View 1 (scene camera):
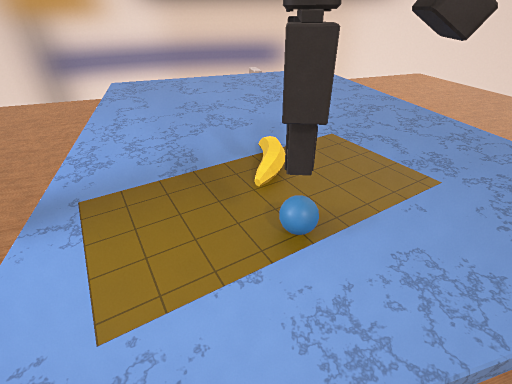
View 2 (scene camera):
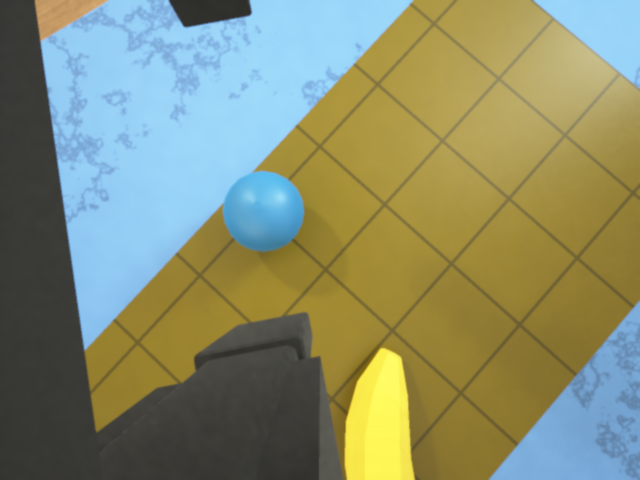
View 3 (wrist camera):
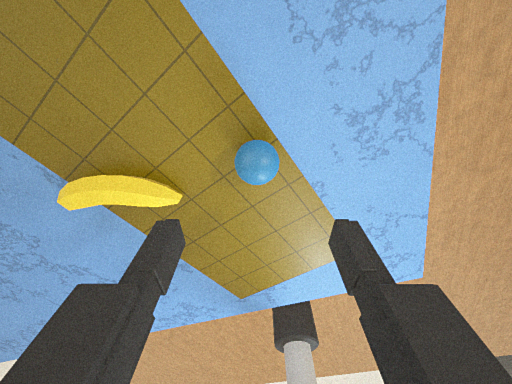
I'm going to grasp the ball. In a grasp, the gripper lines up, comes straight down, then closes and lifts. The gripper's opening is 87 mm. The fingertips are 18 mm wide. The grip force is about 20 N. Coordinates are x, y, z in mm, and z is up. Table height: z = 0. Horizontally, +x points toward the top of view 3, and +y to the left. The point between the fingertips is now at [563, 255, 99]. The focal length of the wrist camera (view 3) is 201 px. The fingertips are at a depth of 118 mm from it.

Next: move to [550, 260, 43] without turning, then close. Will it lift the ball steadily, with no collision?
No

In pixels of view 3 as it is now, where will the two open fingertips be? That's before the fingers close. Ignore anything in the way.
[200, 195] and [301, 195]

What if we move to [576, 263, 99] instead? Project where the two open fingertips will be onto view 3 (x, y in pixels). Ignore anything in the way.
[164, 213] and [322, 213]

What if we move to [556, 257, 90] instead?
[186, 228] and [321, 228]

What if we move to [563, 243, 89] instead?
[207, 220] and [346, 220]

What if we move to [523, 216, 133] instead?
[248, 328] and [406, 328]
